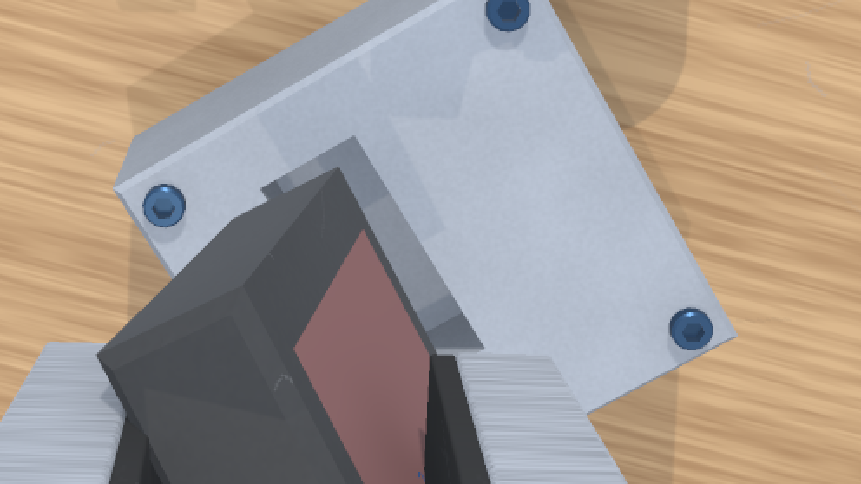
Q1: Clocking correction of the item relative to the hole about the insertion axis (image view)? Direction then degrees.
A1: CCW 2 deg

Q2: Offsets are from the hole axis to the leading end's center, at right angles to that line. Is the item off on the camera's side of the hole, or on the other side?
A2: the camera's side

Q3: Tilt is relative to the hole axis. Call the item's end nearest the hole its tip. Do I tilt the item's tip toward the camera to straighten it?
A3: Yes.

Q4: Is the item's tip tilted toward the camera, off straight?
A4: No.

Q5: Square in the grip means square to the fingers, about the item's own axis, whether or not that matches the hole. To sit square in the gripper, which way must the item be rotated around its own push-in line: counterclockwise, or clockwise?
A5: It must be rotated clockwise, by 30 degrees.

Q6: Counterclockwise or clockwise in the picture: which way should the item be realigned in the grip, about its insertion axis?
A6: clockwise

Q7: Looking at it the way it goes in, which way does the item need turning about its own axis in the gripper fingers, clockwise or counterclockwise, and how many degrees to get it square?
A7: 30° clockwise

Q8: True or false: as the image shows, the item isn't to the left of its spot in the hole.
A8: False

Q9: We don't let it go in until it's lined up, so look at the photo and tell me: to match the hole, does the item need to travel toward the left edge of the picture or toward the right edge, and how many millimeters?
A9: Toward the right edge, 2.8 mm

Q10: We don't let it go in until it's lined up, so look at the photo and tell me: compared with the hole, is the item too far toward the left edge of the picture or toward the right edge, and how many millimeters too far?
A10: Toward the left edge, 2.8 mm

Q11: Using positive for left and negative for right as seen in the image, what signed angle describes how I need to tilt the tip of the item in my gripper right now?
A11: 11°

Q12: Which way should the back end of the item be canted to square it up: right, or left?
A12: It should be canted right.

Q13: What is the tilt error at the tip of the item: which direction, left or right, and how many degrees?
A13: Right, 11°
